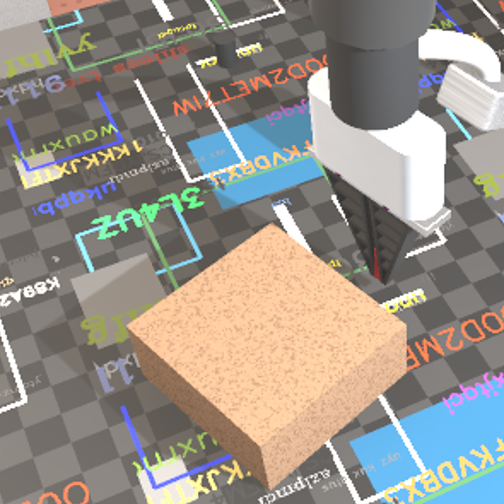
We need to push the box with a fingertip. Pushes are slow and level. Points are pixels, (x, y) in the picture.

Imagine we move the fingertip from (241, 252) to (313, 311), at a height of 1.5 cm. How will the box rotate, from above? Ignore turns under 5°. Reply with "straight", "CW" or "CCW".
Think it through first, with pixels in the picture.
In the picture, it goes mostly right.
The center of mass is at (270, 350). Projected to the push's height, it's at (272, 357).
The push's line passes above the center of mass.
Pushing right, above the center of mass, turns it clockwise.
Answer: CW
